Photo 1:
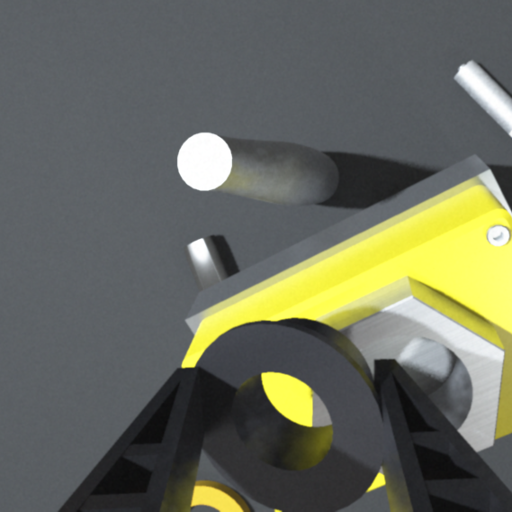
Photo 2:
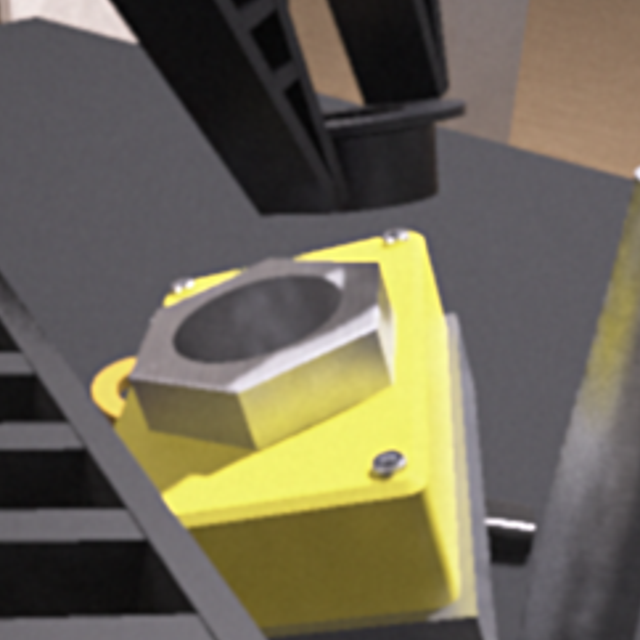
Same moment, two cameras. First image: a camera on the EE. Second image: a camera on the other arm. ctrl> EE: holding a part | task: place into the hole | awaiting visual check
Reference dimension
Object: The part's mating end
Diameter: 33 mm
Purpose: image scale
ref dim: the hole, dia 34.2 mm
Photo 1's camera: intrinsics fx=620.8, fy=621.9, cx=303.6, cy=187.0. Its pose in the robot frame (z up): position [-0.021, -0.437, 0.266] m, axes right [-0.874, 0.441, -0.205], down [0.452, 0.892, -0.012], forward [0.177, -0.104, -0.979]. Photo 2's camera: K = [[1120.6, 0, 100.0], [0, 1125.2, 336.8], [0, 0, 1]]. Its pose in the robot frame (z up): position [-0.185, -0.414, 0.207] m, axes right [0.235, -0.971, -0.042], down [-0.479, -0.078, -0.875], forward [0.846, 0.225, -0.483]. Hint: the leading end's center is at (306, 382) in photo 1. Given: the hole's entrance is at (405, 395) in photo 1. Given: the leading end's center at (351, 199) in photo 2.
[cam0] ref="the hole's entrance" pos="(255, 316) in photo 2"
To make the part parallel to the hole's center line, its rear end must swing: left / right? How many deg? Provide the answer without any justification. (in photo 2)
11.6° left
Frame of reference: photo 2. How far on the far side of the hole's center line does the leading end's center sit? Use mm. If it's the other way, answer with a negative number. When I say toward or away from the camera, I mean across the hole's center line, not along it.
12.0
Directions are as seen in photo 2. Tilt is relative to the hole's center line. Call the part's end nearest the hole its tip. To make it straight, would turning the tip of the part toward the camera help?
No
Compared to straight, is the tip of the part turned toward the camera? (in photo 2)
Yes
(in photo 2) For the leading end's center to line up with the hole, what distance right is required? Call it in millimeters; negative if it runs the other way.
-24.3
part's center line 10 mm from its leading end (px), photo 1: (291, 406)
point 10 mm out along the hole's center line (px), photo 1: (409, 419)
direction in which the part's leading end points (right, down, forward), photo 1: [0.33, -0.22, 0.92]
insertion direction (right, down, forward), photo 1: [0.06, -0.27, 0.96]
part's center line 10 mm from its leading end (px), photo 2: (347, 148)
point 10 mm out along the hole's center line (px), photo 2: (240, 271)
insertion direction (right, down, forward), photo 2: [0.34, 0.86, 0.39]
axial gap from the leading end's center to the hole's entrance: 12.6 mm
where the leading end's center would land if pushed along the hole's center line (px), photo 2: (367, 256)
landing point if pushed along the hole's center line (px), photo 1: (309, 354)
